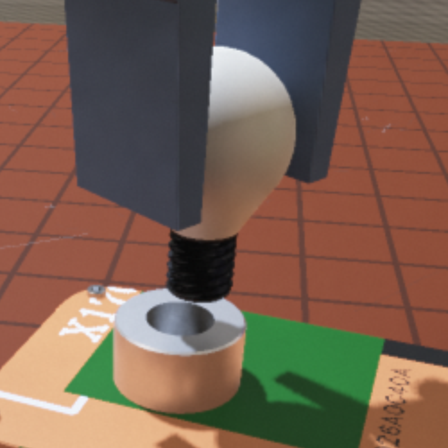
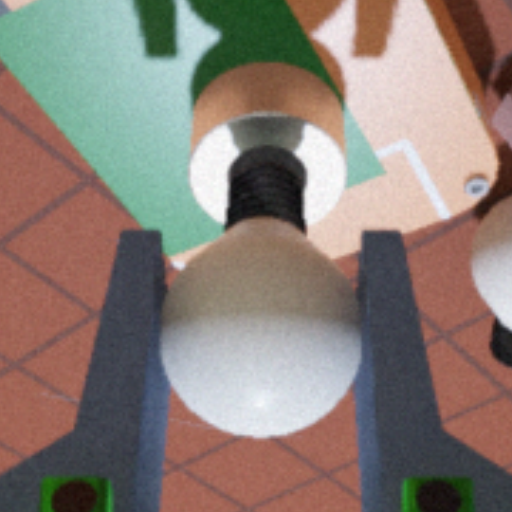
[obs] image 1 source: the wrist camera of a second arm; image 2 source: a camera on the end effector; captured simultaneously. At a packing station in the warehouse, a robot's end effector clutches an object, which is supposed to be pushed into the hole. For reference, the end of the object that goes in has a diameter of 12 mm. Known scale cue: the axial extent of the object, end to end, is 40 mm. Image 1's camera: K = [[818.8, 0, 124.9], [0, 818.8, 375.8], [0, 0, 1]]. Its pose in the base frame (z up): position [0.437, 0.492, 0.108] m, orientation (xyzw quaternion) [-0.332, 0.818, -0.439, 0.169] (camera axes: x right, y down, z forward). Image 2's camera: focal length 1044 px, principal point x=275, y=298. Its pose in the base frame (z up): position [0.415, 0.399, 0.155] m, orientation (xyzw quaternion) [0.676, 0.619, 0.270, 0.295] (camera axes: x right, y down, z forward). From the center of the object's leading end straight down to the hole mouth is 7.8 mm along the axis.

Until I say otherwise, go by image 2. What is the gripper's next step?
Shift the object 0.41 cm away from the viewer. Then slide it straight in.
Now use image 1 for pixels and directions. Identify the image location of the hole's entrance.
x=180, y=318
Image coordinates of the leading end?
x=198, y=288
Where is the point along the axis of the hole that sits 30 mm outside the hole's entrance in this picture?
x=189, y=161
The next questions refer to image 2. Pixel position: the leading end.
x=266, y=191
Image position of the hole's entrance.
x=267, y=178
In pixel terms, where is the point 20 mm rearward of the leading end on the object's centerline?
x=262, y=291
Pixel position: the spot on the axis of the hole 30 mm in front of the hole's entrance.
x=266, y=323
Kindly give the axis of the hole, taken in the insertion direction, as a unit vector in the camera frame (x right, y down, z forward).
[0.00, -0.73, 0.68]
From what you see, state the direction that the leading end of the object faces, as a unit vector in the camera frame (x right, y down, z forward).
[0.02, -0.74, 0.68]
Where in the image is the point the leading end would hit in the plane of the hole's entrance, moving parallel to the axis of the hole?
x=266, y=157
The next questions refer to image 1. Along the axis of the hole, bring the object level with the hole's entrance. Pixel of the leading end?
x=195, y=326
